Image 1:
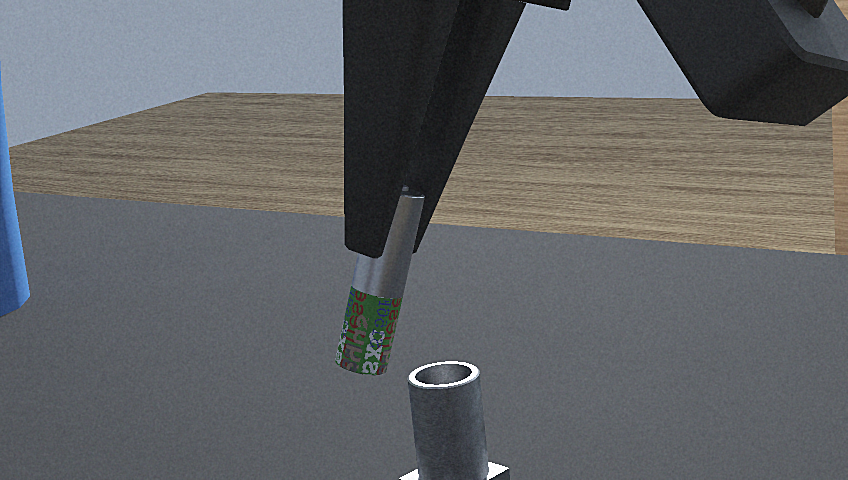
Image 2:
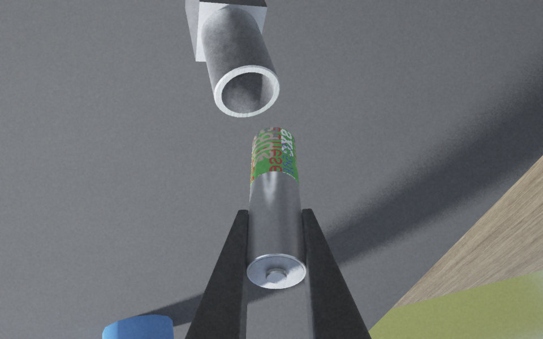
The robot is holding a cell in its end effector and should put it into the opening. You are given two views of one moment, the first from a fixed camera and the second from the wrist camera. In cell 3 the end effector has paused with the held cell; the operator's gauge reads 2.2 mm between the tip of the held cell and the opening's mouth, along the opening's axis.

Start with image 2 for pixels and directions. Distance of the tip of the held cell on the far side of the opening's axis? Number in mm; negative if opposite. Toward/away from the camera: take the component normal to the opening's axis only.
+22.9
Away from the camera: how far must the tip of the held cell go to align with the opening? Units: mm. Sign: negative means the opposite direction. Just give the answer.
-22.9
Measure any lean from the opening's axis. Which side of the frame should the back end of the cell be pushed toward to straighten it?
Right
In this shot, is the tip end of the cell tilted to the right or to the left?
It's tilted to the right.
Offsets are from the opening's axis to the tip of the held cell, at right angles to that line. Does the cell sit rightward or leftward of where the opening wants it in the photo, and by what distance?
Rightward, 3.0 mm
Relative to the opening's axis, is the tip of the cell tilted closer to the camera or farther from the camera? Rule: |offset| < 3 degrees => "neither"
Farther
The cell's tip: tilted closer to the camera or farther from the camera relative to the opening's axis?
Farther
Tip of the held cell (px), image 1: [360, 366]
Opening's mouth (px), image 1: [443, 374]
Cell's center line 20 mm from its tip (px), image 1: [375, 297]
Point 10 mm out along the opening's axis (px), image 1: [439, 339]
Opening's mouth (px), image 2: [248, 93]
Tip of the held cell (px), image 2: [274, 143]
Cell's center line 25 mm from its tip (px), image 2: [274, 197]
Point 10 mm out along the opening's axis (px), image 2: [255, 118]
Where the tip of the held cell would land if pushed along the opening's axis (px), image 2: [272, 139]
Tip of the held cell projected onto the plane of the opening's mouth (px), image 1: [361, 374]
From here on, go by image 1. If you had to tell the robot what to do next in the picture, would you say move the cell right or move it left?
I'd say move it right.
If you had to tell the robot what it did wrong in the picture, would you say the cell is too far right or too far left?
I'd say it's too far left.
